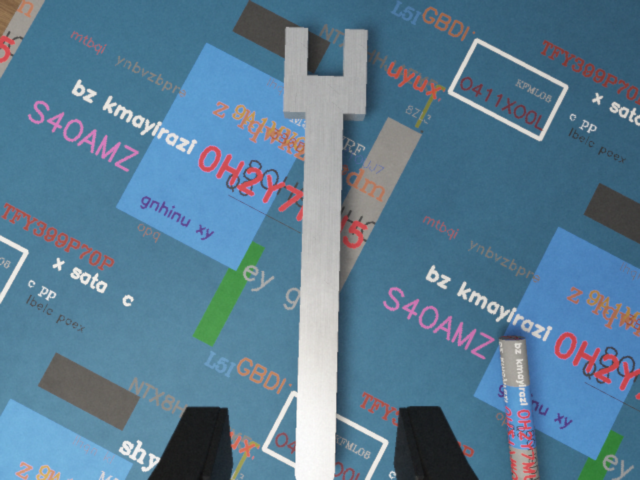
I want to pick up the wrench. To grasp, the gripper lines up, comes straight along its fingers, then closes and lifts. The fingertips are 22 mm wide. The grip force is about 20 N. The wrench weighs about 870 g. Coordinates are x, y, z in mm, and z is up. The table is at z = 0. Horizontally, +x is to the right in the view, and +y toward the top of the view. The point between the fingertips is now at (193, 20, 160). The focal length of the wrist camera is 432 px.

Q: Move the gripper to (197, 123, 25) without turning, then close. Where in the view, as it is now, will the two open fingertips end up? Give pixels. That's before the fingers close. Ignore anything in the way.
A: (282, 173) and (360, 174)

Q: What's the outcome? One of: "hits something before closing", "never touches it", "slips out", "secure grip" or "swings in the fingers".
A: never touches it
